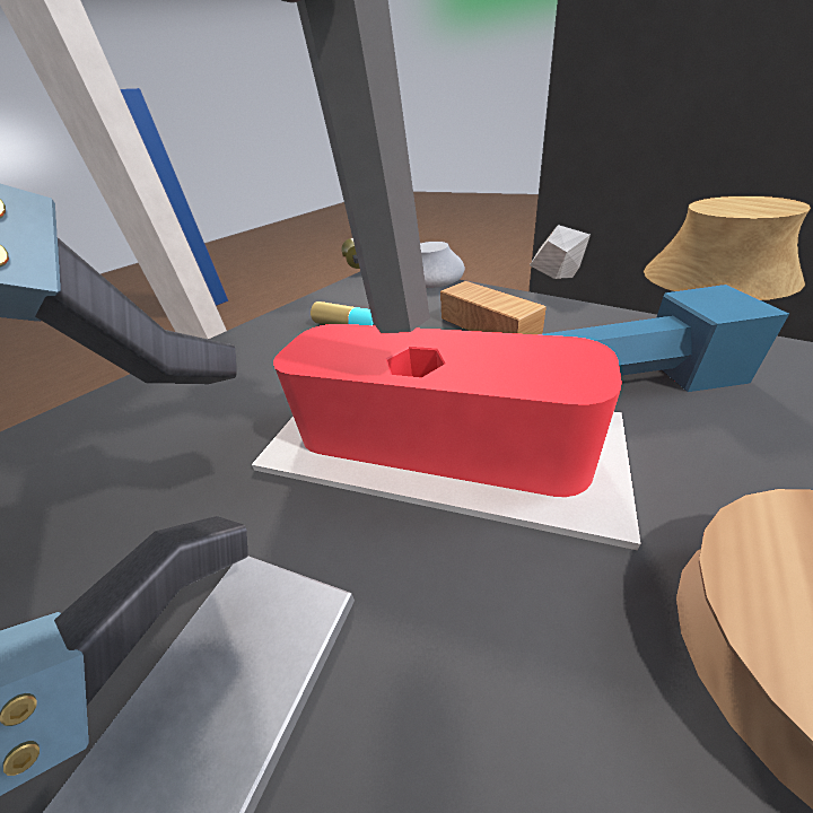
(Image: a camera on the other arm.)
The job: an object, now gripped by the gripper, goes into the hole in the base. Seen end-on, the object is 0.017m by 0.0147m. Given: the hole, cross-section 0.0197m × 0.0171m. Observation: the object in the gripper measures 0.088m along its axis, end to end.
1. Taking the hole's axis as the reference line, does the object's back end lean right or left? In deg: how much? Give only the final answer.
left, 3.2°

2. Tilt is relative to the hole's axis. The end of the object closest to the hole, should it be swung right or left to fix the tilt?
It should be swung left.

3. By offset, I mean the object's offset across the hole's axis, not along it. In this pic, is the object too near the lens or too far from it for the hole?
Too near

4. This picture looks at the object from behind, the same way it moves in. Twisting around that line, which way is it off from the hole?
Counterclockwise.

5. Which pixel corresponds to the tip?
(400, 320)

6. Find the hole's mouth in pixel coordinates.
(414, 361)

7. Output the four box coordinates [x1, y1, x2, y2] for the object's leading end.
[373, 307, 428, 333]

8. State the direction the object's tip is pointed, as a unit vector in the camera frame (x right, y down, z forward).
[0.16, 0.76, 0.64]

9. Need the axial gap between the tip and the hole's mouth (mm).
17 mm

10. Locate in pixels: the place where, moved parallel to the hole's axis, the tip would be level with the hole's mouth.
(407, 371)

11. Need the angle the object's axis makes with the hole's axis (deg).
3.4°
